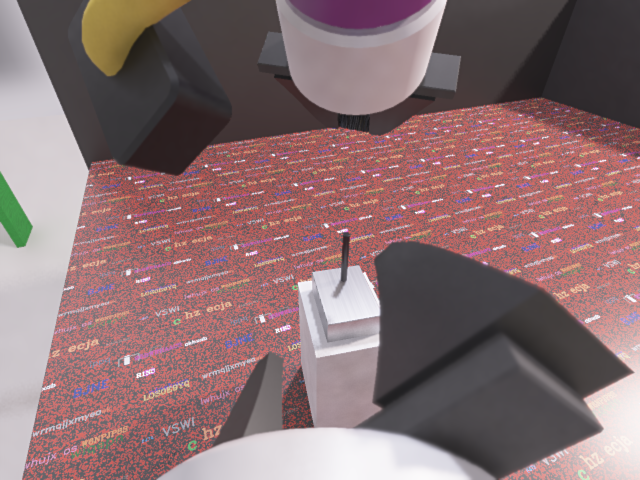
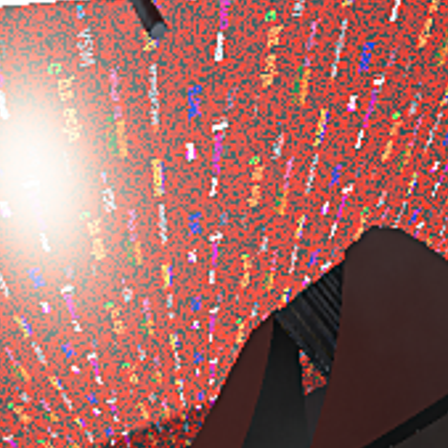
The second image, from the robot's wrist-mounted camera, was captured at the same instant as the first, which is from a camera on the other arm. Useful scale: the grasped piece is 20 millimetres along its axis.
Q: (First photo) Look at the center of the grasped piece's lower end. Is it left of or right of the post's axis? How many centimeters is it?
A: right, 0.02 cm
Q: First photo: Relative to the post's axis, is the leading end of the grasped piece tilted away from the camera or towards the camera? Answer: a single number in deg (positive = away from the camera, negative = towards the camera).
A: -20
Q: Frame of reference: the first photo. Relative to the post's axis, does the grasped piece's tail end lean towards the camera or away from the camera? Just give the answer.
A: away
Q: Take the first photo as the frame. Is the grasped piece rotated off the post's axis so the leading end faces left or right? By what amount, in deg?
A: left, 8°
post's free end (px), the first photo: (346, 233)
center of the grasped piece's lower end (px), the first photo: (353, 129)
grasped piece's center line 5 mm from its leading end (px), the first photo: (355, 121)
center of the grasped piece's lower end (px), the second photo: (316, 282)
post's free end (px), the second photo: (158, 31)
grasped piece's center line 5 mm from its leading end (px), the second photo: (333, 303)
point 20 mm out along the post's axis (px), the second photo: (186, 79)
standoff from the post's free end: 7.84 cm
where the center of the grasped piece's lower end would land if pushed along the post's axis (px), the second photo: (164, 33)
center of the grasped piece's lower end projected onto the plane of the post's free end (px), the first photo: (346, 232)
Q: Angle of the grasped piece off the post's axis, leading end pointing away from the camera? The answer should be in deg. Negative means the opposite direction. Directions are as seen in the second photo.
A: -20
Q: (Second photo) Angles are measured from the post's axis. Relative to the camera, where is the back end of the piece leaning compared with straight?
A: Away from the camera
